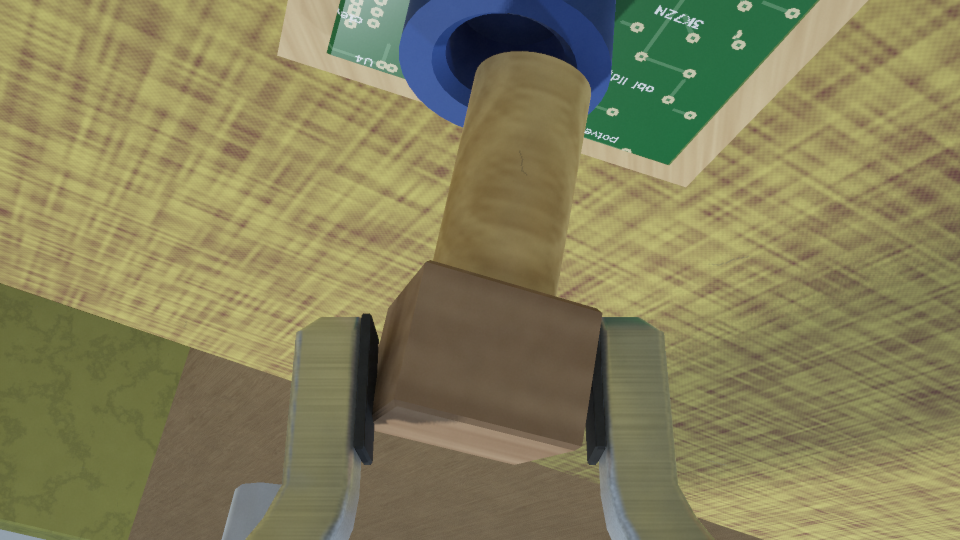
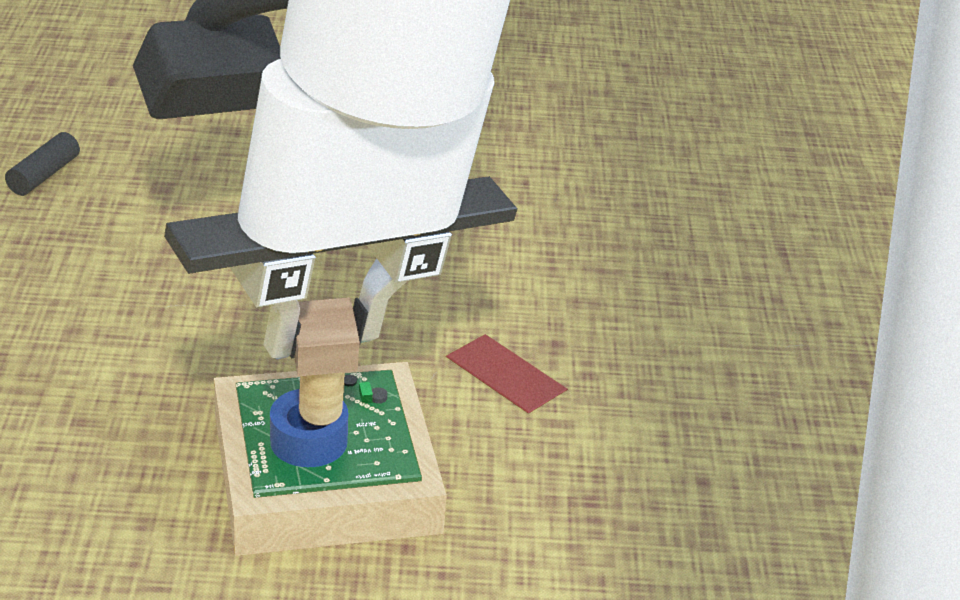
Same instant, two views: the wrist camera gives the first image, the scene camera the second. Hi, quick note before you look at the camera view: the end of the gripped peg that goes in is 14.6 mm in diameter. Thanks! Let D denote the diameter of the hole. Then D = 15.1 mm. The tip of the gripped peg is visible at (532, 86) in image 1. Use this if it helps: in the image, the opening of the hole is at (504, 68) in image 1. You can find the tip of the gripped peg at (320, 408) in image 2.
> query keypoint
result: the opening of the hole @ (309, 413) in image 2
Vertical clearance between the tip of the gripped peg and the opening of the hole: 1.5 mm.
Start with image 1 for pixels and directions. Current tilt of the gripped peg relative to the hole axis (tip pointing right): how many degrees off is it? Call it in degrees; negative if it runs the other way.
+3
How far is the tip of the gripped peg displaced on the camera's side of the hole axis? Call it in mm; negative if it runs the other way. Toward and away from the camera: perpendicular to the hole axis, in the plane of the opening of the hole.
-1
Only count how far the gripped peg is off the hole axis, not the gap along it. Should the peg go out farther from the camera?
No
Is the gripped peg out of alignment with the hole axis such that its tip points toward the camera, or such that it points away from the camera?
Toward
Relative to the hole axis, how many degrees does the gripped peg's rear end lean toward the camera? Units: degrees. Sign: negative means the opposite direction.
-10
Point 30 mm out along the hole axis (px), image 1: (473, 275)
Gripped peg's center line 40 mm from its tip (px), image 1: (470, 399)
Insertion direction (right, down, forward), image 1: [0.12, -0.85, 0.51]
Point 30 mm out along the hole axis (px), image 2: (309, 343)
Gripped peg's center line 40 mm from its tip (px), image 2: (324, 330)
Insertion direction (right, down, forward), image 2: [-0.07, 0.80, 0.59]
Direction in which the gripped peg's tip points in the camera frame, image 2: [-0.10, 0.68, 0.73]
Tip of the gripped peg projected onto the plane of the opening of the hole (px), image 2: (320, 411)
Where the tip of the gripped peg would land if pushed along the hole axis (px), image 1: (533, 77)
